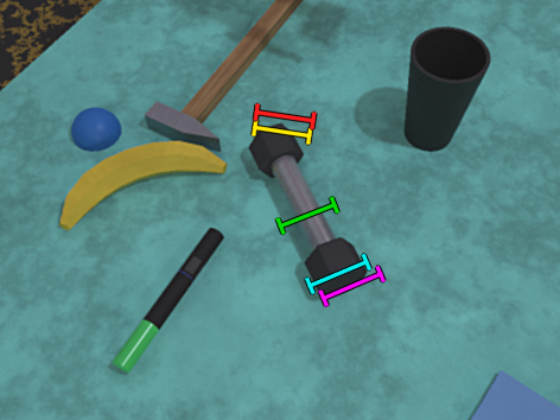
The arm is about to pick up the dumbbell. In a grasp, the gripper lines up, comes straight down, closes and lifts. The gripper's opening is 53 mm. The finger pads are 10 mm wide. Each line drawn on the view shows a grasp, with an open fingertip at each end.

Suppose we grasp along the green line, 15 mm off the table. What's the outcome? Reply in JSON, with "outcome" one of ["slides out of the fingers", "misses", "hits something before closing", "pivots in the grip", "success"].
{"outcome": "success"}
